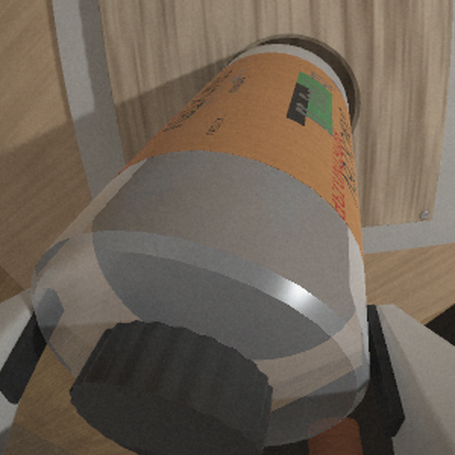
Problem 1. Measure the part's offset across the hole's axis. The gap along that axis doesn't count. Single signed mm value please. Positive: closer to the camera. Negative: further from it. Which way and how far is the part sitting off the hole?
1.3

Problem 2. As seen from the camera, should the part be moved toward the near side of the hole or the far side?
far

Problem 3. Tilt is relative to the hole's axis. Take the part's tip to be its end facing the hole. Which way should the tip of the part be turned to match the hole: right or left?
Left

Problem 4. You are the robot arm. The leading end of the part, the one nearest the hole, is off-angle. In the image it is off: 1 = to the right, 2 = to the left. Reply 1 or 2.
1

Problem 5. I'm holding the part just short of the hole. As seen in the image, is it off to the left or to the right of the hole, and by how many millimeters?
To the left, 3.9 mm

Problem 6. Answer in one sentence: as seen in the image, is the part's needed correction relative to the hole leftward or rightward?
Its needed correction is rightward.
